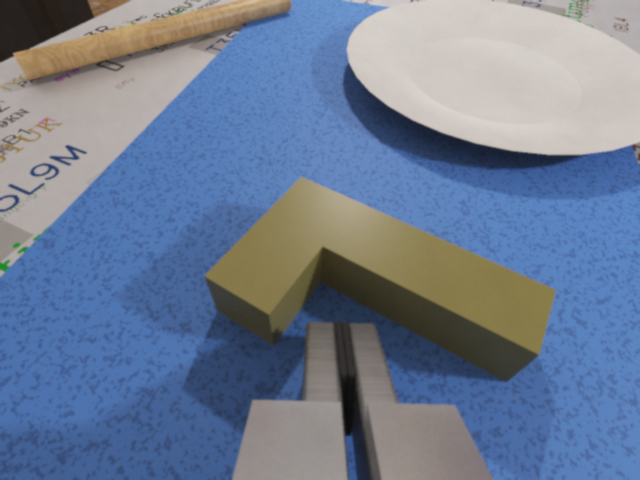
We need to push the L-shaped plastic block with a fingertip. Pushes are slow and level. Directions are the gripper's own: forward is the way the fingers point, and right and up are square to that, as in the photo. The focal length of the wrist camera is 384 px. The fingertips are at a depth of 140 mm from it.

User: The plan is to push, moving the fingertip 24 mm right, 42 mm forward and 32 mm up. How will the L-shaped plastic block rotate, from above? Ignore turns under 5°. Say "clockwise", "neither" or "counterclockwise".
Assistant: counterclockwise

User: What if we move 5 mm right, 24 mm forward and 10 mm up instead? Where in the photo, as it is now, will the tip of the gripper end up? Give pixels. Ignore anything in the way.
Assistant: [349, 295]

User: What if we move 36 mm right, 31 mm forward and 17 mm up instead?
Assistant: [422, 277]

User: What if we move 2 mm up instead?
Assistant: [340, 341]

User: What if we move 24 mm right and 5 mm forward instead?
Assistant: [403, 341]
